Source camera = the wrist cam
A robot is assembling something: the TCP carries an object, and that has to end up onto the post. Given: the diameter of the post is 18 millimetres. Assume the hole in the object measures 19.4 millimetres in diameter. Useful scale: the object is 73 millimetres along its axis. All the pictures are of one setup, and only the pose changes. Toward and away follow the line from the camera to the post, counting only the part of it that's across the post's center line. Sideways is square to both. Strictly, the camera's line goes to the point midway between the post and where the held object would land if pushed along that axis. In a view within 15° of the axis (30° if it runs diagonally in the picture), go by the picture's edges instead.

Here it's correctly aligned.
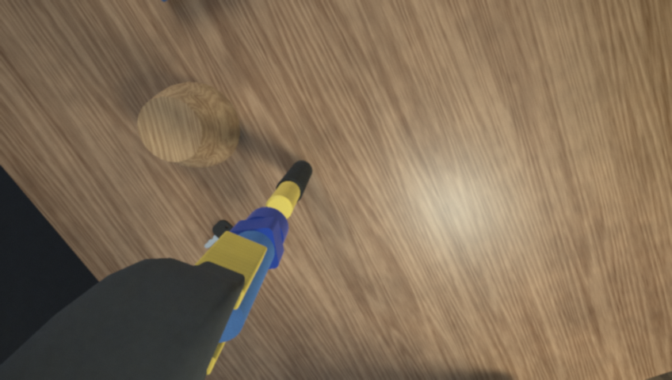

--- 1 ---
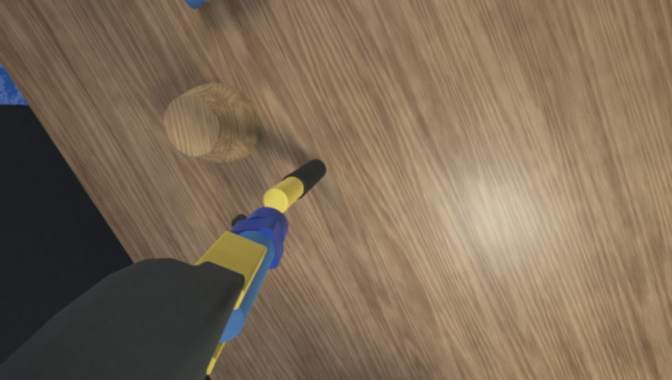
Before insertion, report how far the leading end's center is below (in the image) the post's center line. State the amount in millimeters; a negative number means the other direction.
4.1
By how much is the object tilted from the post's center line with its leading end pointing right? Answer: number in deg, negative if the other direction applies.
-9
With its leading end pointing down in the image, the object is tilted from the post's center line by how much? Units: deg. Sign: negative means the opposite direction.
-1
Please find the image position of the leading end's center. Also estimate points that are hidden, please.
(267, 226)
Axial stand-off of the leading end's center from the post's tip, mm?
31.2 mm

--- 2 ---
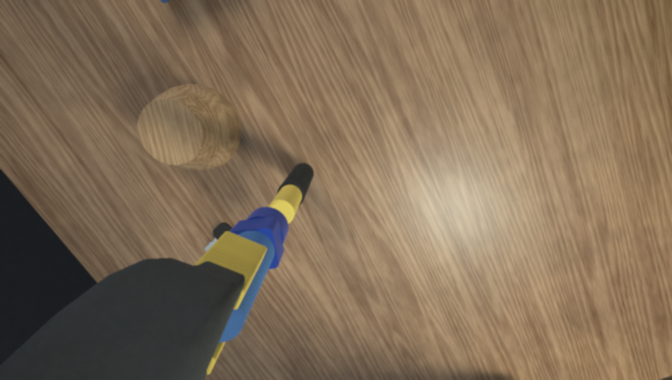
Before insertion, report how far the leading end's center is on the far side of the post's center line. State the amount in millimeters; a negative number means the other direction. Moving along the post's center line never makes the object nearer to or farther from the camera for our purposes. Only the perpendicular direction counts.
-0.8
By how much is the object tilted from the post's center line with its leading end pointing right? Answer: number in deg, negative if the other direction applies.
0
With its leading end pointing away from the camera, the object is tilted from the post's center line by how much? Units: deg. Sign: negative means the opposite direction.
0
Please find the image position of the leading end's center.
(267, 226)
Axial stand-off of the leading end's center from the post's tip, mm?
25.2 mm

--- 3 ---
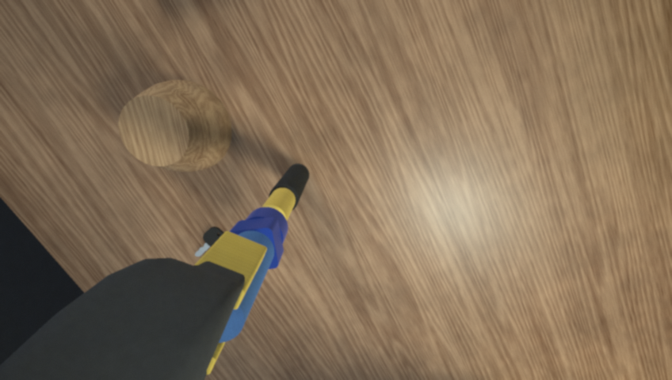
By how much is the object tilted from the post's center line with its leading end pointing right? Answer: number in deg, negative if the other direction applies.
0
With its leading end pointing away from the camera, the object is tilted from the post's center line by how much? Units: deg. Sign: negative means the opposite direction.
0
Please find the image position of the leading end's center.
(267, 226)
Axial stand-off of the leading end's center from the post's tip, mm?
8.8 mm

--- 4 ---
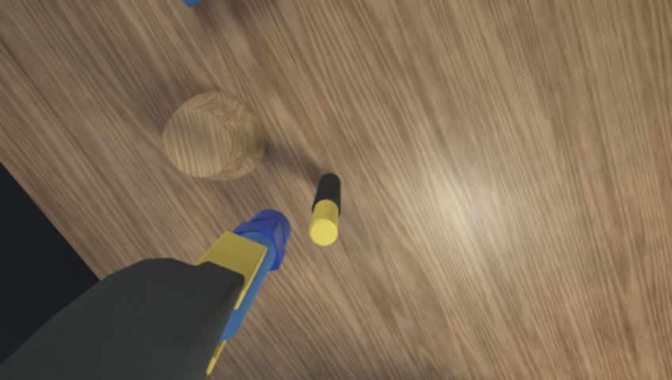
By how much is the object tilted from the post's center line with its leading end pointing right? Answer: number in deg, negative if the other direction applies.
2
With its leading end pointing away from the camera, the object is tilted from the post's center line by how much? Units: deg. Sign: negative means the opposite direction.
1
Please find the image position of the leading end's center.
(270, 228)
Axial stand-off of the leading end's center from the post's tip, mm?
11.4 mm

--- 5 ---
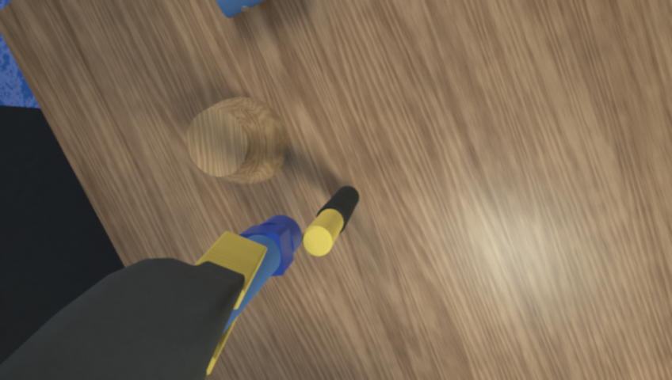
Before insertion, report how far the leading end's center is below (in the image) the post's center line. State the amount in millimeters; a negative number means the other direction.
-3.2
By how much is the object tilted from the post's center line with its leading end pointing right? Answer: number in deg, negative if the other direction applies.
-1
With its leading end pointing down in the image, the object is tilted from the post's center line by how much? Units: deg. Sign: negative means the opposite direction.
0
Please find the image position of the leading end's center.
(282, 234)
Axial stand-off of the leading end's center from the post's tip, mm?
0.7 mm

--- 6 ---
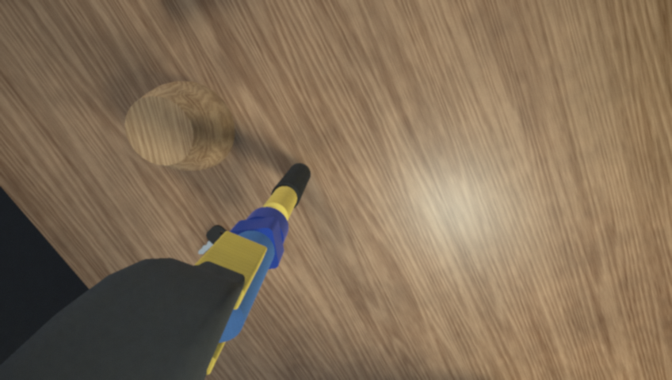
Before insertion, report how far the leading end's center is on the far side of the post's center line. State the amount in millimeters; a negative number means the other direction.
-0.3
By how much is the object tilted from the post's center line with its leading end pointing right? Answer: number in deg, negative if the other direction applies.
0
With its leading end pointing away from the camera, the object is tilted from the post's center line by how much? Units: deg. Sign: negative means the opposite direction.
0
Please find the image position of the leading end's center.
(267, 226)
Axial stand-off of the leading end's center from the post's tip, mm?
14.1 mm
